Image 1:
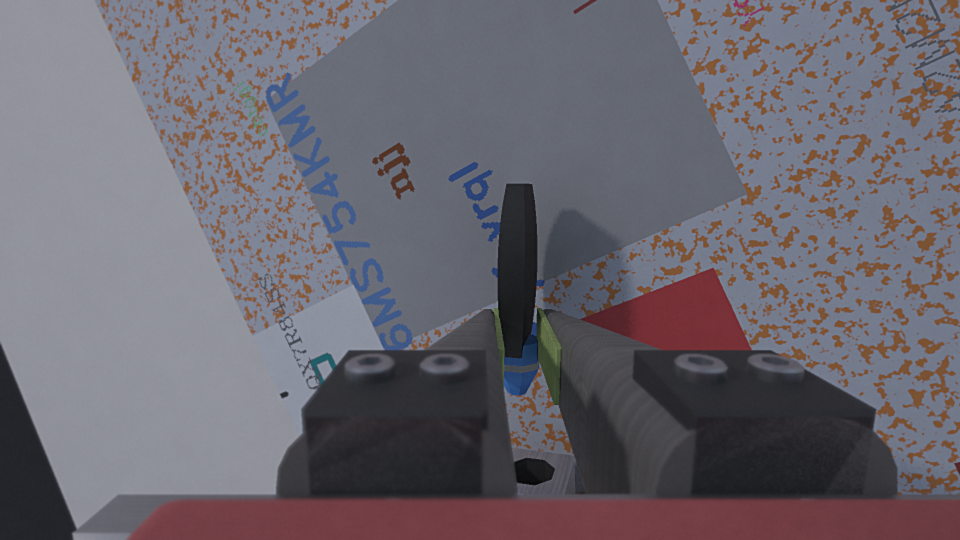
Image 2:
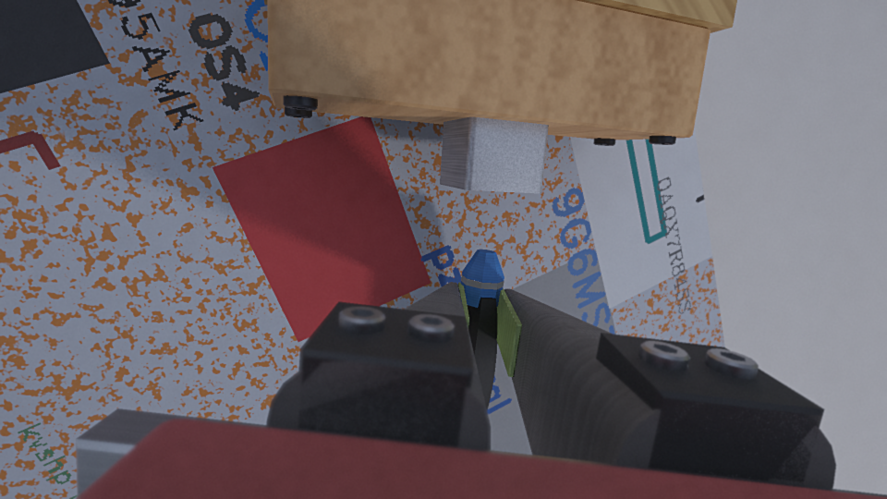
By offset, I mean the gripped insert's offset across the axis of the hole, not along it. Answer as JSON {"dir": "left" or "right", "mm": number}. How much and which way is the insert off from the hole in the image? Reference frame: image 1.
{"dir": "left", "mm": 2.6}
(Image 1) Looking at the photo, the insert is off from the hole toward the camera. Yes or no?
No
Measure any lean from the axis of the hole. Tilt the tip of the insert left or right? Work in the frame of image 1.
Right
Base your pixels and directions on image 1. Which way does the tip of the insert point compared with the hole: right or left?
Left
